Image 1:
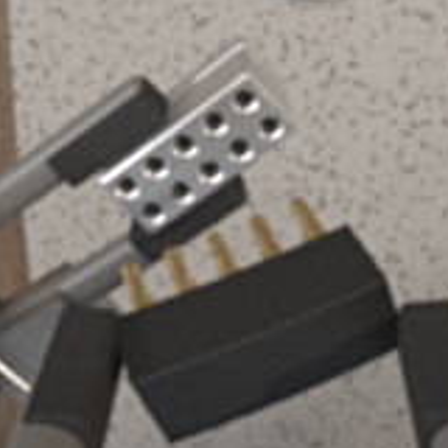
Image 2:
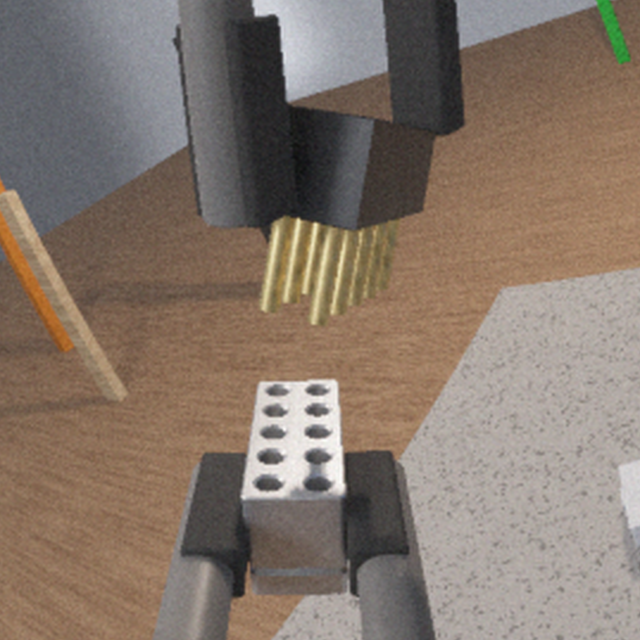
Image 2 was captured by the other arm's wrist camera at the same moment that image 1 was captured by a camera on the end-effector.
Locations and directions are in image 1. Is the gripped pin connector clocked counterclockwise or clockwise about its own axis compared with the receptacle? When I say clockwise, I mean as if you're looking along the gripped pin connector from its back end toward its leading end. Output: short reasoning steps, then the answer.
Across its leading end, its midline runs from (130, 287) to (310, 216)
Matched to the receptacle, that would run from (150, 309) to (294, 192)
So it's rolled about 22° clockwise
So: Clockwise
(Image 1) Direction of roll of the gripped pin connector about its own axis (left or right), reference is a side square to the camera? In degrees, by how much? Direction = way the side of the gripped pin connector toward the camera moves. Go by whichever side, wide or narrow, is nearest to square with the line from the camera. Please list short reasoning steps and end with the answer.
Across its leading end, its midline runs from (130, 287) to (310, 216)
Square to the camera, that would run from (131, 288) to (310, 215)
So it's rolled about 0°
So: 0 degrees
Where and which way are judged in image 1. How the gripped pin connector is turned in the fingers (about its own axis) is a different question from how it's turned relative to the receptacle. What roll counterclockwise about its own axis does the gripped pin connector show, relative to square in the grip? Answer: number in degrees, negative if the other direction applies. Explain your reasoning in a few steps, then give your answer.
Across its leading end, its midline runs from (130, 287) to (310, 216)
Square in the fingers, that would run from (124, 270) to (313, 233)
So it's rolled about 14° counterclockwise
So: 14
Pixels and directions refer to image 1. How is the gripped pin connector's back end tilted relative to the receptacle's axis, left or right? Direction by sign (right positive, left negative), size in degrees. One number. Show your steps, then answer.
Leading end at (221, 253)
30 mm back along its center line: (274, 363)
If it were straight, that would be at (227, 360)
The difference has a component of 47.0 px right
At about 6.72 px/mm, that's 47.0 / 6.72 = 7.0 mm
Its back end leans asin(7.0 / 30) = 13° that way, so its leading end points left
So: 13
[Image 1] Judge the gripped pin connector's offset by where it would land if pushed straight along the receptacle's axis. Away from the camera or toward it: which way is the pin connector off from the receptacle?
away
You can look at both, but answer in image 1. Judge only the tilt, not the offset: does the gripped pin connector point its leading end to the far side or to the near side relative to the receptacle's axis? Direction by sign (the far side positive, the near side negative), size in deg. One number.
-3
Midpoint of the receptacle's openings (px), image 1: (197, 158)
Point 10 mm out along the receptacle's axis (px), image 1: (197, 181)
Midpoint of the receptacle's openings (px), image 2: (296, 431)
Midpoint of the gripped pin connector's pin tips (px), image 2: (330, 298)
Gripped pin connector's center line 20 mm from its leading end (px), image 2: (350, 183)
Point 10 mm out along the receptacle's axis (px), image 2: (293, 386)
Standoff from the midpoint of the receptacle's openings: 27.3 mm
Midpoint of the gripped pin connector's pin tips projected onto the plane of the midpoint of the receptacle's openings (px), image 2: (334, 431)
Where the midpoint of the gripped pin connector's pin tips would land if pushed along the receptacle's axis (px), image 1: (218, 180)
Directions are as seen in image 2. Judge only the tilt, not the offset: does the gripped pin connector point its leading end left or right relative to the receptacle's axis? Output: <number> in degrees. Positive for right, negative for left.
-11
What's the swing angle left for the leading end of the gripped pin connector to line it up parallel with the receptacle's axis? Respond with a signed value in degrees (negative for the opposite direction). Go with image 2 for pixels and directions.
-11
